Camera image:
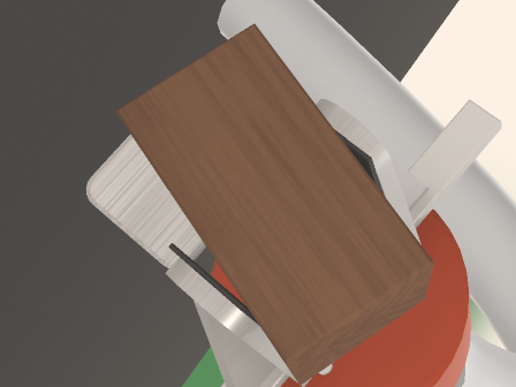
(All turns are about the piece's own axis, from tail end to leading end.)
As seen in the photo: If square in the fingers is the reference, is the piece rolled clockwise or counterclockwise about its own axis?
Clockwise
